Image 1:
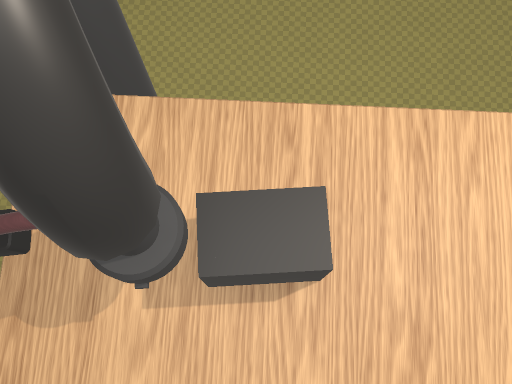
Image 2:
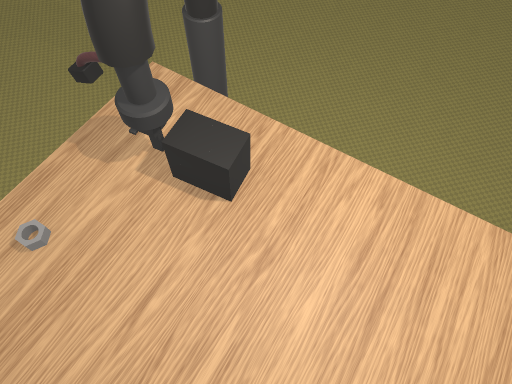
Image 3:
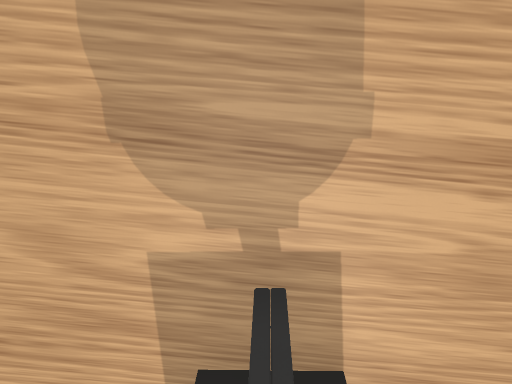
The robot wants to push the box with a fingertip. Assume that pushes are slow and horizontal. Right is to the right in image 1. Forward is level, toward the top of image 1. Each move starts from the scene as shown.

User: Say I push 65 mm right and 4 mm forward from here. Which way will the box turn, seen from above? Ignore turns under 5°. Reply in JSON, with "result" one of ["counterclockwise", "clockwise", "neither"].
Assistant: {"result": "neither"}

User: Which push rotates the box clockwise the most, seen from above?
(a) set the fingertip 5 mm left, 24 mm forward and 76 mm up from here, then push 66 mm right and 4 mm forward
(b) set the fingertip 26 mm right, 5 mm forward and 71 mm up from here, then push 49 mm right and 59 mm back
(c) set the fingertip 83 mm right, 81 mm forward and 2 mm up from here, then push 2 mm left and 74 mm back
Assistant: (a)
